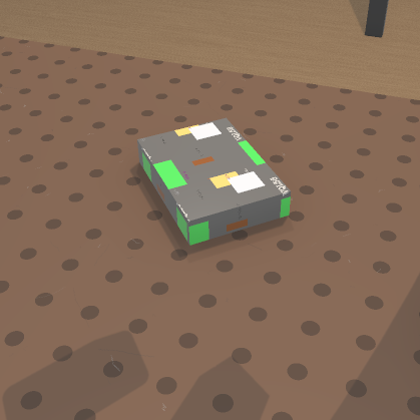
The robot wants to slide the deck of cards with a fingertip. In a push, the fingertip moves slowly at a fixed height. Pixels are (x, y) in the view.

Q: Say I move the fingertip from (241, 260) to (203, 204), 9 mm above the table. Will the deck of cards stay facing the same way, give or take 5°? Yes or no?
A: No
